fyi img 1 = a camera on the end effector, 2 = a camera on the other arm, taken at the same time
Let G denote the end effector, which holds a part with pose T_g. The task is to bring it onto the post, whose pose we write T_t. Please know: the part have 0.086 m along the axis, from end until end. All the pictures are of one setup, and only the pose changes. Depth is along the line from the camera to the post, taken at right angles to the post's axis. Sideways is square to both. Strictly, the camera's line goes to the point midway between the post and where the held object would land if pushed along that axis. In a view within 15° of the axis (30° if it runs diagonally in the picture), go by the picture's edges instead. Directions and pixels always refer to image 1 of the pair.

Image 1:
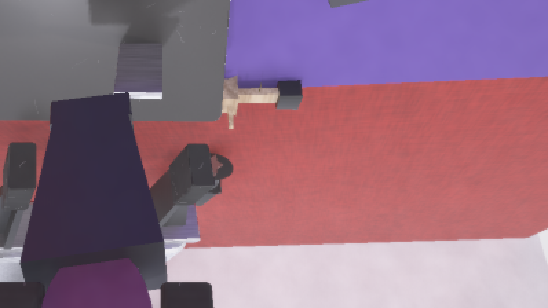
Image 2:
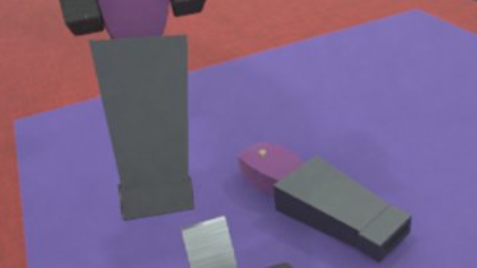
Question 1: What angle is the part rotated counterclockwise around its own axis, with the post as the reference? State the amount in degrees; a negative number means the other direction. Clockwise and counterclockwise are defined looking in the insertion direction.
4
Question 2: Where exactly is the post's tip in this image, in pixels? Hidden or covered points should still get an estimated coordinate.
(138, 97)
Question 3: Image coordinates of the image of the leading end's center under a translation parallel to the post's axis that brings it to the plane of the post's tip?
(94, 95)

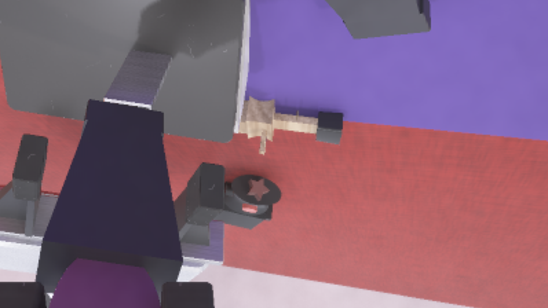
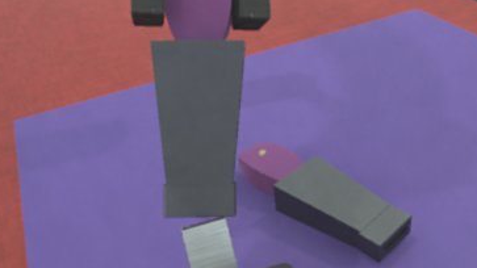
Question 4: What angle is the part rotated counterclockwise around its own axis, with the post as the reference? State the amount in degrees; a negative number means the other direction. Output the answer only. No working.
-12
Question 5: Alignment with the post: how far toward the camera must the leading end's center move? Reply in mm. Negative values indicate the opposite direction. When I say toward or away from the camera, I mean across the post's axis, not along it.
2.3
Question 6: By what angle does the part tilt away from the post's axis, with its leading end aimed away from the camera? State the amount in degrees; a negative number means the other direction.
7
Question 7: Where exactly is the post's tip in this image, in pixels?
(126, 106)
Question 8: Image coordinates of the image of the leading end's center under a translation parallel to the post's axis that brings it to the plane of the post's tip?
(126, 112)

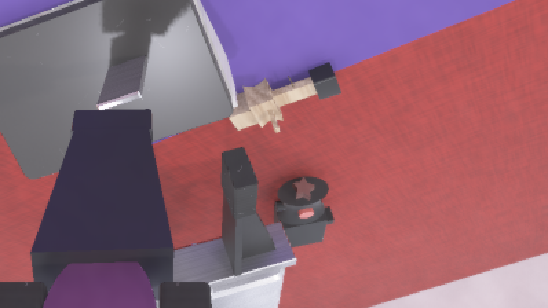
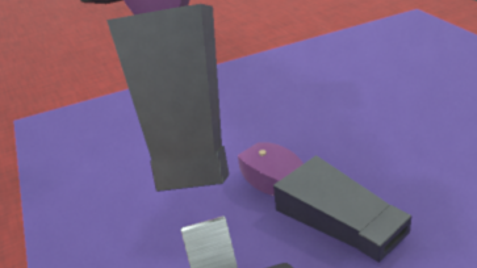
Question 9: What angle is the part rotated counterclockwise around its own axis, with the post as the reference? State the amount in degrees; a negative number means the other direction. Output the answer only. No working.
-22
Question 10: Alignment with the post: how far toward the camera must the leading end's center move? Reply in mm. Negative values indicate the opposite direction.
0.0
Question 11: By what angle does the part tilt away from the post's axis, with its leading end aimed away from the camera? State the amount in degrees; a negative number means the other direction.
-4
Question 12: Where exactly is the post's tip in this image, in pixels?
(118, 102)
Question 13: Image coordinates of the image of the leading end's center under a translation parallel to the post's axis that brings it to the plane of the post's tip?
(118, 102)

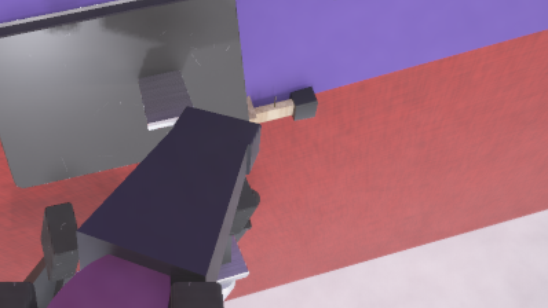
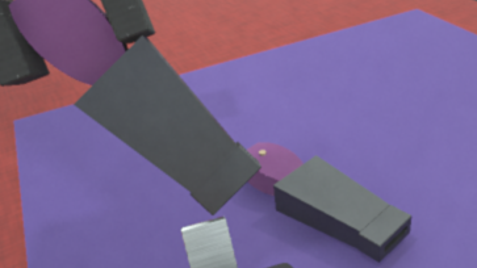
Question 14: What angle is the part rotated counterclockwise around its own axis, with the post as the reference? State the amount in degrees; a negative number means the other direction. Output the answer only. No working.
-9
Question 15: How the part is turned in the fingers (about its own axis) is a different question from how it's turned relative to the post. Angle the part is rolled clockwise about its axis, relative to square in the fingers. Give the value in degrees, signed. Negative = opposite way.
-1
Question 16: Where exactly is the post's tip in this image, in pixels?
(172, 123)
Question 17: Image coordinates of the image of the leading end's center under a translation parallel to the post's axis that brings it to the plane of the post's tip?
(216, 114)

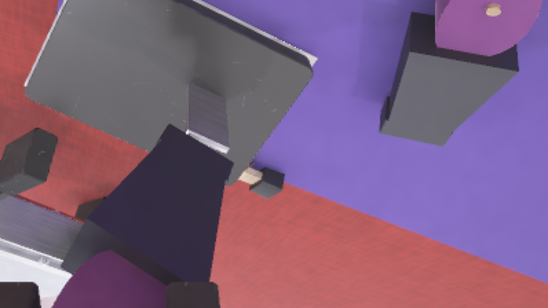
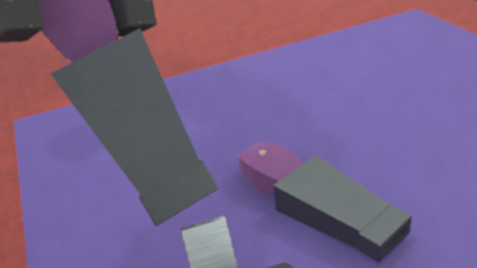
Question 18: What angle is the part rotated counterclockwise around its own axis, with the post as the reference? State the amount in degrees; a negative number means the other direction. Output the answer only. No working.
2
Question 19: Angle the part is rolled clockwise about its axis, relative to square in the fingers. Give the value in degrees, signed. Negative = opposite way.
26
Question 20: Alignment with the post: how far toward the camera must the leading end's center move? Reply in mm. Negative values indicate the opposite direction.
-0.8
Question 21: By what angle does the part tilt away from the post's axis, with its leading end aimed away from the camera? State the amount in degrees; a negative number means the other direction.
9
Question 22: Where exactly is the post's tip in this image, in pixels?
(207, 143)
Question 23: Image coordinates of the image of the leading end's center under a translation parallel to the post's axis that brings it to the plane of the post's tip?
(194, 140)
